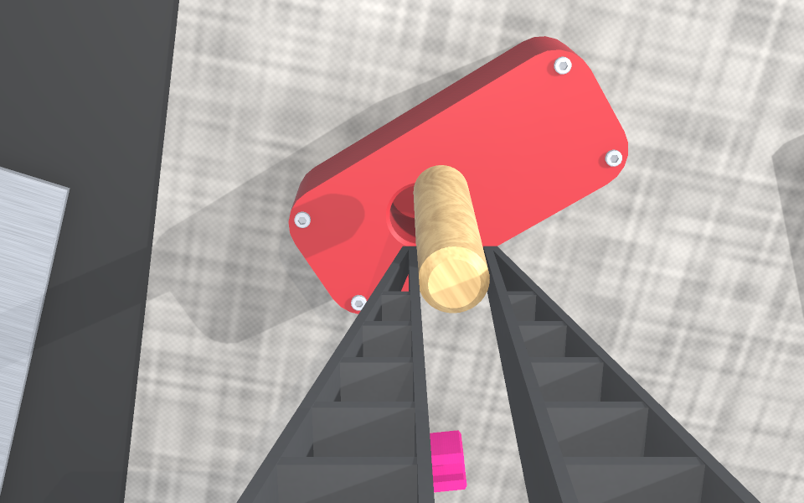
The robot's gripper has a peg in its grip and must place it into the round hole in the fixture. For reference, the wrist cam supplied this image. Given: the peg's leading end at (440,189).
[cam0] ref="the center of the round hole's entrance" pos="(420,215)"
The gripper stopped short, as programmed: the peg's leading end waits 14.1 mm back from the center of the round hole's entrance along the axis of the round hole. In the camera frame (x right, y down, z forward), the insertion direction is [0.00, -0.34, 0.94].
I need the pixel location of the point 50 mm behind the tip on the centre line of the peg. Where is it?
(451,264)
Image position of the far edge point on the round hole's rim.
(424,245)
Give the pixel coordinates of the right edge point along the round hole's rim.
(451,212)
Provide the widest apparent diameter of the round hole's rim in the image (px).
62 px
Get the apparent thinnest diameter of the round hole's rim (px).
59 px
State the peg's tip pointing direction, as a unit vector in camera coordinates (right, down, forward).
[0.00, -0.34, 0.94]
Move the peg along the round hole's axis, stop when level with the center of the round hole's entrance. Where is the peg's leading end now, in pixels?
(438,173)
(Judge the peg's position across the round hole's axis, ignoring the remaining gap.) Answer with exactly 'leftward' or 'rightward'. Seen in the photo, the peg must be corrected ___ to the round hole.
leftward
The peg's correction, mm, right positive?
-5.6 mm
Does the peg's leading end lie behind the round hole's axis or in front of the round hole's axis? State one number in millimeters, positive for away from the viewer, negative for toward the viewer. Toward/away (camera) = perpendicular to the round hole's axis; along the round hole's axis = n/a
-10.7
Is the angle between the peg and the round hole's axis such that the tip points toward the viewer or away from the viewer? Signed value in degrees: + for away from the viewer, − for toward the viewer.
0
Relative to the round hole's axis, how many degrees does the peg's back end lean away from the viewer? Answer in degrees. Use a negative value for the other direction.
0
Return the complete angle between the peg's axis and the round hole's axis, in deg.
0 degrees
